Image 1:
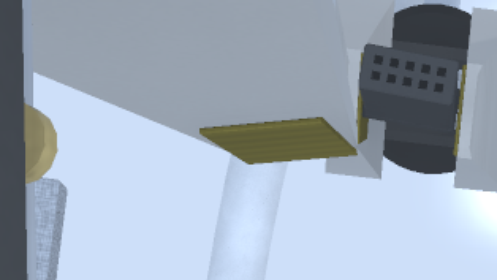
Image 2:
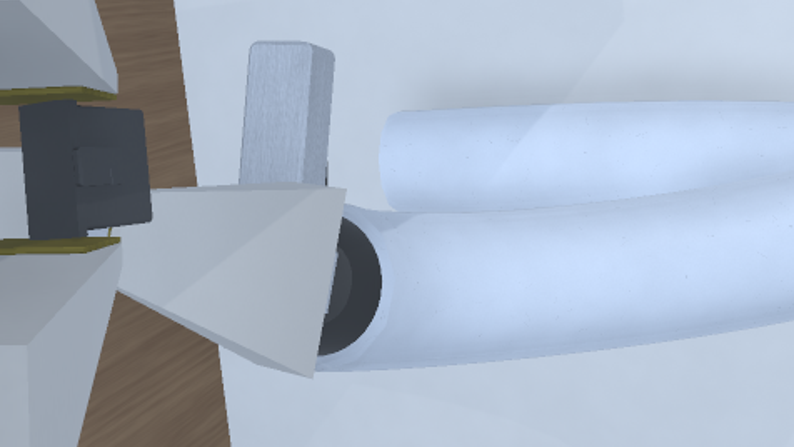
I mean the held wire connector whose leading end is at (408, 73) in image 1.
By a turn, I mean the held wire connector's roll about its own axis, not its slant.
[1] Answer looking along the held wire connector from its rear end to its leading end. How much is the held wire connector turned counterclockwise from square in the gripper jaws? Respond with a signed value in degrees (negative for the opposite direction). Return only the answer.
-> 4
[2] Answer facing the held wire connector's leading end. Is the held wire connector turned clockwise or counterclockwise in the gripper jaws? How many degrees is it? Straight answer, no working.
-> 4° clockwise
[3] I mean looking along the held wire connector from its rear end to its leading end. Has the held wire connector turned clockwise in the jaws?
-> No
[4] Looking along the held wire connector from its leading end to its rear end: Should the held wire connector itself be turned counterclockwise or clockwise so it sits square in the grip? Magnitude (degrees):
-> 4° counterclockwise
